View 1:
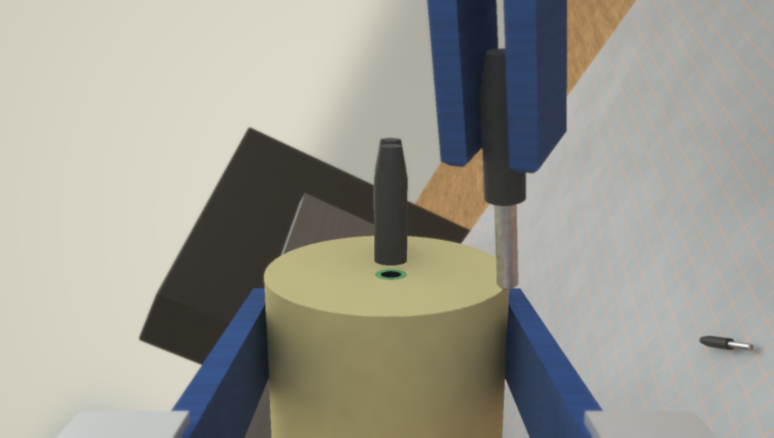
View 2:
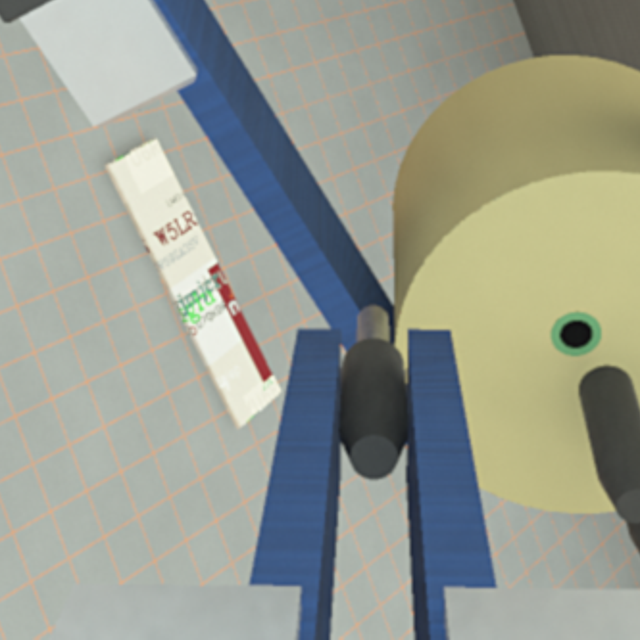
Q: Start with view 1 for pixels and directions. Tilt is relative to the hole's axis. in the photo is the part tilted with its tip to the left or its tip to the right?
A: right
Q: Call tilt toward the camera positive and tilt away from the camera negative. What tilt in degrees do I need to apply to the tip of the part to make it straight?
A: +10°
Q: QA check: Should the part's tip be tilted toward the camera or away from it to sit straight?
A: The tip should be tilted 10° toward the camera.
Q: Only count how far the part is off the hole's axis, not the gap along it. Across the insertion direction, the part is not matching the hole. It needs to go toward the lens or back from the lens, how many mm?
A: Back from the lens, 14 mm.
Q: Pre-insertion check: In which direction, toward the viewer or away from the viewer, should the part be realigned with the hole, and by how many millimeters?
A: Away from the viewer, 14 mm
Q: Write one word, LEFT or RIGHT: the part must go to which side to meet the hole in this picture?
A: LEFT
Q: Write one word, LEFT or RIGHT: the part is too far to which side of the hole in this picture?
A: RIGHT
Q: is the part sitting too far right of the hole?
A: yes
